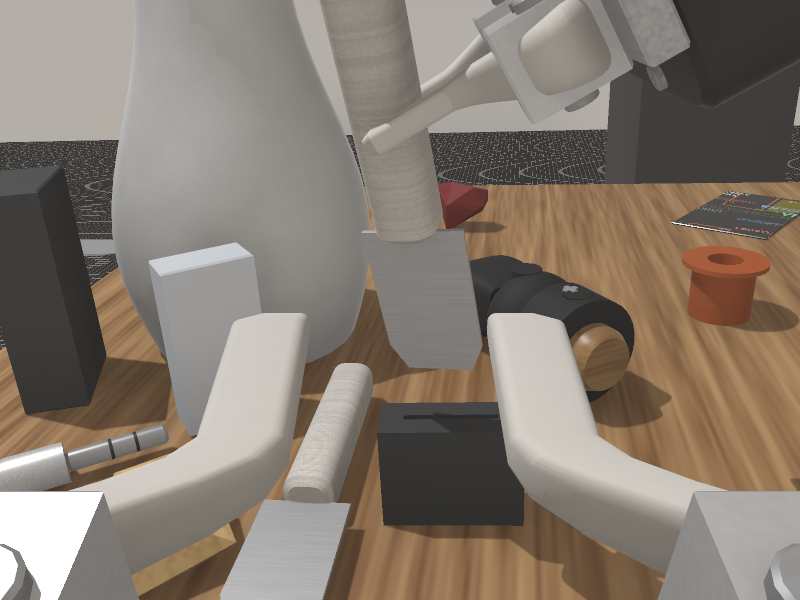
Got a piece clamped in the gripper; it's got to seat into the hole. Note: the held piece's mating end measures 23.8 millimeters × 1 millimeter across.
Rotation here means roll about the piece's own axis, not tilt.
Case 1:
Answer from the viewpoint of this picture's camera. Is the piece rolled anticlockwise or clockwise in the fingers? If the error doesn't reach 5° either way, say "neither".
clockwise
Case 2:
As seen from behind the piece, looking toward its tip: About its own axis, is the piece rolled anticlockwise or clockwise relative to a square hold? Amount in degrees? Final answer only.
clockwise, 14°
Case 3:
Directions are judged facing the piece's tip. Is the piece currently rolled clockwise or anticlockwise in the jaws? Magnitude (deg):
anticlockwise, 14°
